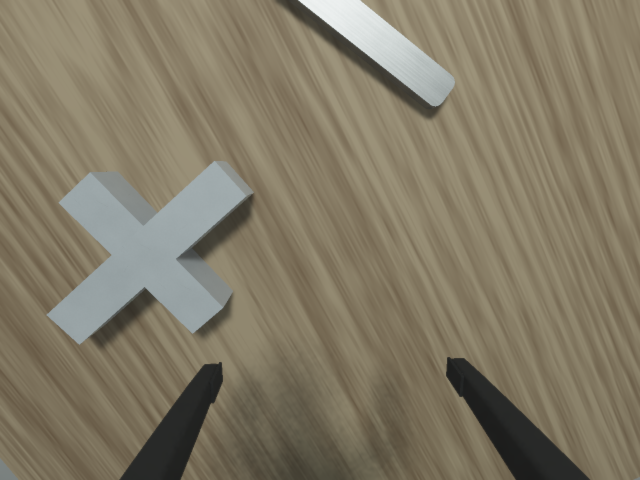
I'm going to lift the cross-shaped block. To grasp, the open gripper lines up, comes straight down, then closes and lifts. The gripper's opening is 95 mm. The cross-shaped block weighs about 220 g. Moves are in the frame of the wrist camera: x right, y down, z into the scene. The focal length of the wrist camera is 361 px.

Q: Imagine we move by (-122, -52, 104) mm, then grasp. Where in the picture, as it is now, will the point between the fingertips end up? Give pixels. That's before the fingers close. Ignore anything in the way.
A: (158, 244)

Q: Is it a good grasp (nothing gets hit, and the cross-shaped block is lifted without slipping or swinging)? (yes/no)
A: yes

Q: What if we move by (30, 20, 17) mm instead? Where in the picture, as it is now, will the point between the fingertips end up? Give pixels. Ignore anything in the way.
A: (398, 398)

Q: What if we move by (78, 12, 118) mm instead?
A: (433, 328)

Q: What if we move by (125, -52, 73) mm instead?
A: (529, 244)

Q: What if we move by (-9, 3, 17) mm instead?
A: (315, 363)
